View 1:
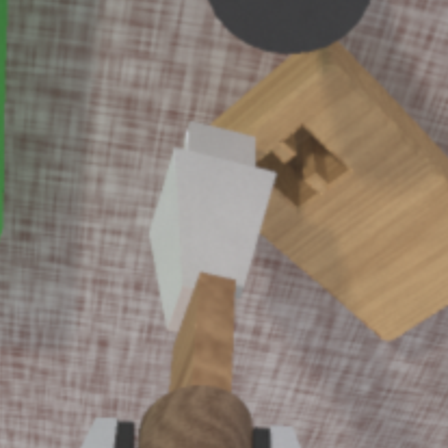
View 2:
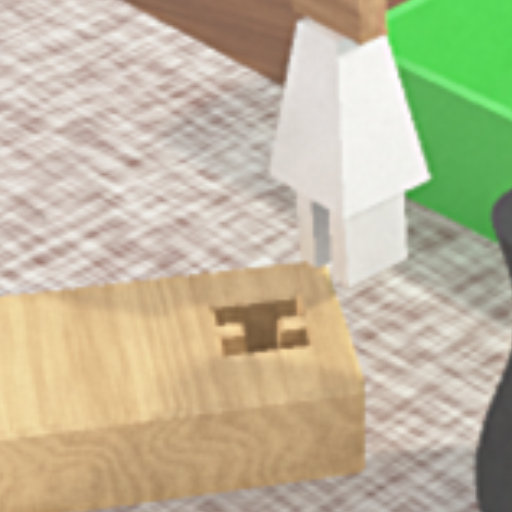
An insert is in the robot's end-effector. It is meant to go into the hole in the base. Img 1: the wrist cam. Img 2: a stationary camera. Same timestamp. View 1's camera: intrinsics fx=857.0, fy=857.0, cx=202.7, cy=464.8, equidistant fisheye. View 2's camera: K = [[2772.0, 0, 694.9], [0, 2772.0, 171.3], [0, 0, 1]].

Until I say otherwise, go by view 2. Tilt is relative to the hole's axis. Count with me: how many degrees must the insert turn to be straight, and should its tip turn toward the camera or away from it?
3 degrees, away from the camera.
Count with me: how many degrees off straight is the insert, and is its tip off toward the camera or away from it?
3 degrees, toward the camera.
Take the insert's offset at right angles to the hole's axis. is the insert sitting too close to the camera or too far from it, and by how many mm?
too far from the camera, 10.4 mm
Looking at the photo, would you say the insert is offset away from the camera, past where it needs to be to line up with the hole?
Yes
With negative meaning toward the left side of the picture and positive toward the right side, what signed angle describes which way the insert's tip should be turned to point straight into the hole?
-2°
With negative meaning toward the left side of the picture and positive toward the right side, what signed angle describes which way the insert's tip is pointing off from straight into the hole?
+2°
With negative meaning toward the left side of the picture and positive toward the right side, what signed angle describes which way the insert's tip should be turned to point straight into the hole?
-2°
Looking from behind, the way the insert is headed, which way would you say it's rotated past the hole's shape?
Counterclockwise.
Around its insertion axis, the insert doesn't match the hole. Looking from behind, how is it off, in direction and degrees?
Counter-clockwise by 29°
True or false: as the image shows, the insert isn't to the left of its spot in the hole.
True
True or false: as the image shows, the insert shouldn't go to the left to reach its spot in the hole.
False
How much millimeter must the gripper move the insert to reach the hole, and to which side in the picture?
15.9 mm to the left
